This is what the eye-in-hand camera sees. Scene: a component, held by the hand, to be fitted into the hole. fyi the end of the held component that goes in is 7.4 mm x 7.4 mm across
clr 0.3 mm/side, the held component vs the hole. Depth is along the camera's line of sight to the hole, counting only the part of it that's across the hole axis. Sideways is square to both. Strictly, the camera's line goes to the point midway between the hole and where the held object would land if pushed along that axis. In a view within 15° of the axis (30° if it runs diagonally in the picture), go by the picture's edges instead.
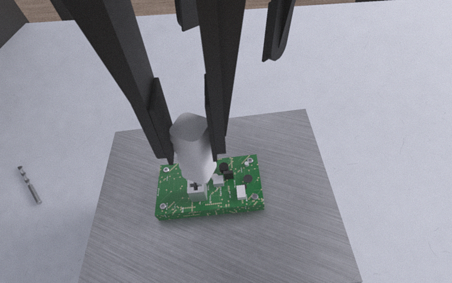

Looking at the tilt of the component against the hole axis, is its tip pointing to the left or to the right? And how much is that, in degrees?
Left, 4 degrees
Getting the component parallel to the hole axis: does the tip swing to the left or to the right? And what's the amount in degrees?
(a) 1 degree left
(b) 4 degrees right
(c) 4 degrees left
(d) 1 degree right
b
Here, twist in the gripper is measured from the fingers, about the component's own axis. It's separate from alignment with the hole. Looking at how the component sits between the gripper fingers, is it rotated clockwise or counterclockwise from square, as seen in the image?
Clockwise
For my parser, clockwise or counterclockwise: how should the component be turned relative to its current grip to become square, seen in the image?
counterclockwise
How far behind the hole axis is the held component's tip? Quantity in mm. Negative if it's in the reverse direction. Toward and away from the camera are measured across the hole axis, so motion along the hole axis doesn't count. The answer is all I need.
-15.8
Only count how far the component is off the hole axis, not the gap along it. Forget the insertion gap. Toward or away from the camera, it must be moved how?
Away from the camera
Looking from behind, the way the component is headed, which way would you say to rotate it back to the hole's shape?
Counterclockwise.
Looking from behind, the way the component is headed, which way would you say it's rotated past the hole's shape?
Clockwise.
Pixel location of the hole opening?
(195, 184)
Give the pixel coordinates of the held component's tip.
(201, 180)
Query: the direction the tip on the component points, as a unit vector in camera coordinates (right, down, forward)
[0.05, 0.62, 0.78]
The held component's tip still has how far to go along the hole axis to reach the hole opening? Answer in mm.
27.3 mm
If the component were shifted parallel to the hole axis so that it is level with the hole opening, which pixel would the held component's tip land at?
(209, 202)
